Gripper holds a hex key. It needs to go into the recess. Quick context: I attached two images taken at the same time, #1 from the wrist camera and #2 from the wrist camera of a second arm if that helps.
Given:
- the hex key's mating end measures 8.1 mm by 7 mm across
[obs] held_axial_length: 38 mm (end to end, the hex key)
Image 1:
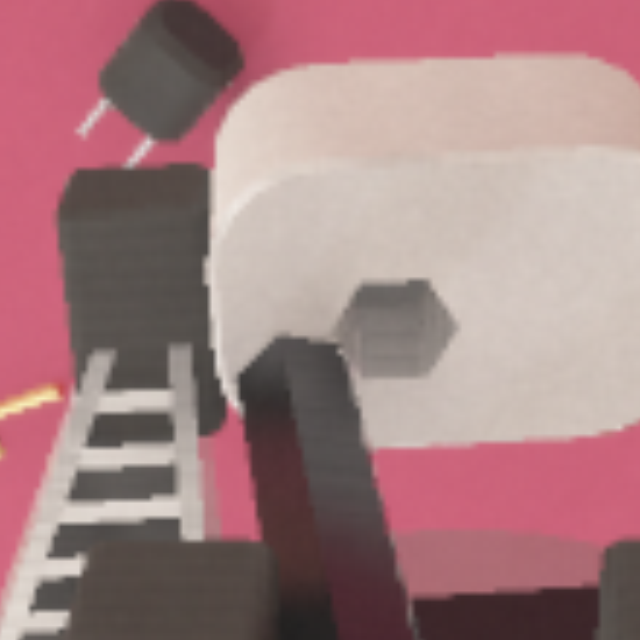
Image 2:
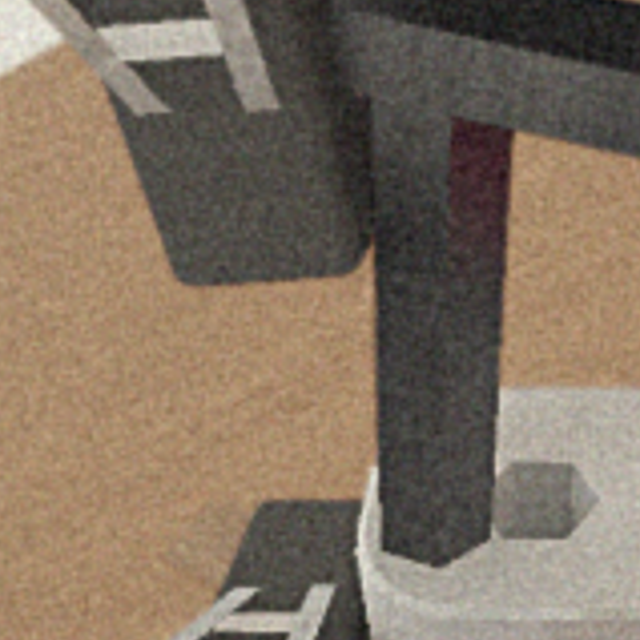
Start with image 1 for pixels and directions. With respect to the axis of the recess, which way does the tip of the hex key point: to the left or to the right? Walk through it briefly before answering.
Tip at [295, 380]
20 mm back along its center line: [335, 572]
If it were straight, that would be at [300, 575]
The difference has a component of 34.9 px to the right
At about 18.05 px/mm, that's 34.9 / 18.05 = 1.9 mm
Its rear end leans asin(1.9 / 20) = 5° that way, so its tip points to the left
Answer: left
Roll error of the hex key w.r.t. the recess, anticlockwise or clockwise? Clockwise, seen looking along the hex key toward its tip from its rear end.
clockwise
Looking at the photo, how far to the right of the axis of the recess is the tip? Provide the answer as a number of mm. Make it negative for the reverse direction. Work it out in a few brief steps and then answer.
Tip at [295, 380], recess at [394, 330]
Gap along the axis ≈ 0.5 mm
Pushed straight in, it lands at [295, 376]
Its miss has a component of 102.8 px to the left
Scale that way ≈ 15.22 px/mm
Offset = 102.8 / 15.22 = 6.8 mm
Answer: -6.8
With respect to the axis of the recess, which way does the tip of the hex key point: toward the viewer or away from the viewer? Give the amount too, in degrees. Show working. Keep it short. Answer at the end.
If it were straight, the hex key would be seen about 33° from end-on
It's seen about 33° from end-on
Its rear end leans 33 - 33 = 0°
Answer: 0°
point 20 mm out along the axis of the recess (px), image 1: [418, 517]
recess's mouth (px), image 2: [538, 499]
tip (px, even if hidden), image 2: [432, 527]
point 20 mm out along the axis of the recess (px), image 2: [526, 251]
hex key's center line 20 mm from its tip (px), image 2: [437, 275]
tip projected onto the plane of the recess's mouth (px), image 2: [433, 532]
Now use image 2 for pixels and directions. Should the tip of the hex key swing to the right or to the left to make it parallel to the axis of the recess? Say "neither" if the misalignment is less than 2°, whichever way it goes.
right
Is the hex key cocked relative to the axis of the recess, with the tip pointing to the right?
no
